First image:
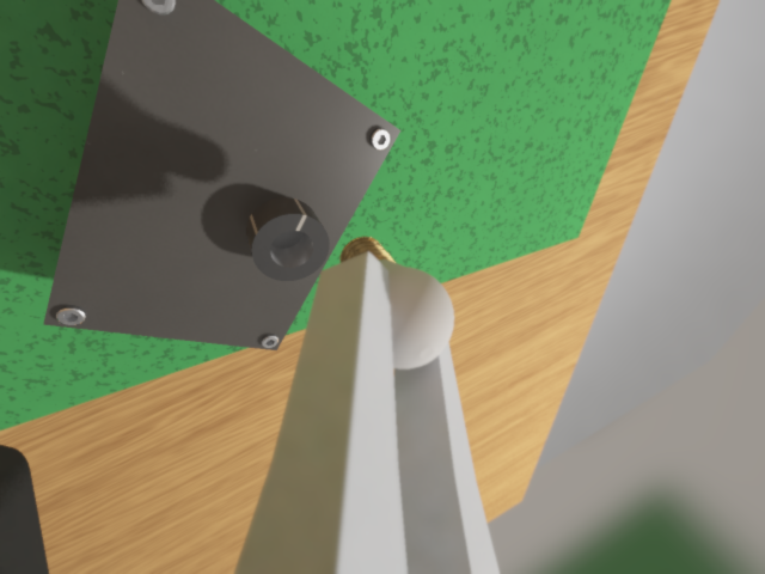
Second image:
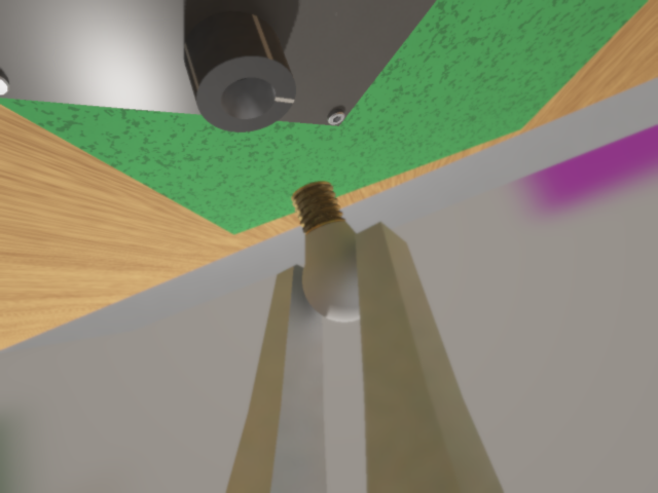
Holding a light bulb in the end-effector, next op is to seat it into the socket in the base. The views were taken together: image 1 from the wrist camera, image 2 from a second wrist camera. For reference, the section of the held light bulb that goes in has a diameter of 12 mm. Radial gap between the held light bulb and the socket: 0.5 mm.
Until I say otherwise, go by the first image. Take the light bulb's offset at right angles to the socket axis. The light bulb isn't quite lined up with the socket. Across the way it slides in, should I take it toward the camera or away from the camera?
away
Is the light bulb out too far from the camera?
No
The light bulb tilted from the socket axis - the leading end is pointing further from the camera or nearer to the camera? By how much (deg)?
1° further
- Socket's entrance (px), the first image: x=292, y=249
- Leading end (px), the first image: x=360, y=255
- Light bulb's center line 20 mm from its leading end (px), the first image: x=392, y=302
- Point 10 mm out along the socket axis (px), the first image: x=300, y=267
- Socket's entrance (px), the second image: x=249, y=99
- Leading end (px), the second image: x=311, y=191
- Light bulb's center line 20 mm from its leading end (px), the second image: x=336, y=259
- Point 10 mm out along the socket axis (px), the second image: x=261, y=135
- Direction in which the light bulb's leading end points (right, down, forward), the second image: [-0.34, -0.92, 0.22]
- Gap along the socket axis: 21.2 mm
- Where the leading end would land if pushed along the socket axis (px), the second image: x=287, y=125
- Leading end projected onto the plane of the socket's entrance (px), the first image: x=334, y=219
